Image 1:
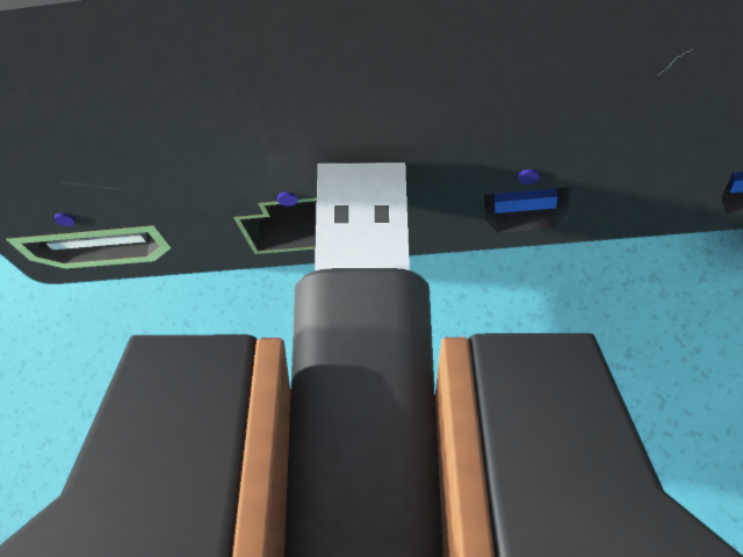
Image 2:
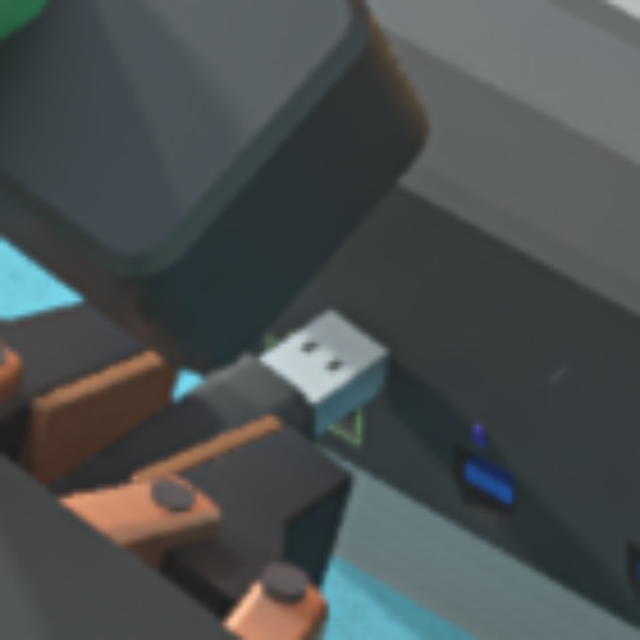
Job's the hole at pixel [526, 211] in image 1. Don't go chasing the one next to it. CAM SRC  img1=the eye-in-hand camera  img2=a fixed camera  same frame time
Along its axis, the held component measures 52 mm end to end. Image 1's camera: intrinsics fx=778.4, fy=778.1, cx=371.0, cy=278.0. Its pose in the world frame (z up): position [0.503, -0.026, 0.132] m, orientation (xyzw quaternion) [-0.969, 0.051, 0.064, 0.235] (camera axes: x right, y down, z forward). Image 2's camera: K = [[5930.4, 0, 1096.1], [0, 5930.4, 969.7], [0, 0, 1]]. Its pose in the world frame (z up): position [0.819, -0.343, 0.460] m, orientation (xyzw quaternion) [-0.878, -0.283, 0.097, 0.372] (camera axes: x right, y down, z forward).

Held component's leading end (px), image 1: (361, 183)
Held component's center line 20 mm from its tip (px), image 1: (362, 382)
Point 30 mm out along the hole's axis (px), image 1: (561, 504)
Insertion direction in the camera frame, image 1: [-0.01, -0.89, 0.45]
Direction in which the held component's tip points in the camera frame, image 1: [-0.01, -0.89, 0.45]
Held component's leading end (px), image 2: (358, 355)
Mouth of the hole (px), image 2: (483, 487)
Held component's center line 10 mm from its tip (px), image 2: (290, 401)
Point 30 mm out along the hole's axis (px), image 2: (281, 633)
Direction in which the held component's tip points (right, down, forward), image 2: [0.62, -0.54, 0.58]
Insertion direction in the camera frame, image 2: [0.62, -0.54, 0.58]
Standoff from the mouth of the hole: 1.2 mm
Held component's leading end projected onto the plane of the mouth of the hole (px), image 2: (366, 349)
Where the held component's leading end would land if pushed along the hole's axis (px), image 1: (361, 172)
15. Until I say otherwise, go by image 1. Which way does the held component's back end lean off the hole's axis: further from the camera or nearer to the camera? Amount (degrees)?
0°
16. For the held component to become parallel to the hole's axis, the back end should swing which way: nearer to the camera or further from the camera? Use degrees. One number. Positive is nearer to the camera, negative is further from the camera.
0
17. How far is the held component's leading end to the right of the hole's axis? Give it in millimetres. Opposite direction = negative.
-16.2
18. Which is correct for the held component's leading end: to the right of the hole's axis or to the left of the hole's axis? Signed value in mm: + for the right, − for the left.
-16.2
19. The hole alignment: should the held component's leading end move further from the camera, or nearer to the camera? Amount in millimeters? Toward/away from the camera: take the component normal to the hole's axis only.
9.4 mm further
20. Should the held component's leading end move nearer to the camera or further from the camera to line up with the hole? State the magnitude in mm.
9.4 mm further
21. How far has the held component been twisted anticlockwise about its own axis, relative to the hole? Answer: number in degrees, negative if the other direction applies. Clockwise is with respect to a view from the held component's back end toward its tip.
-9
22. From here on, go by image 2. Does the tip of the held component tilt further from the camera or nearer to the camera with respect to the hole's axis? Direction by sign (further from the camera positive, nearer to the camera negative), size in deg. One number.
0
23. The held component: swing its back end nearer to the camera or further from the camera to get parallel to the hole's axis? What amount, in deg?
0°
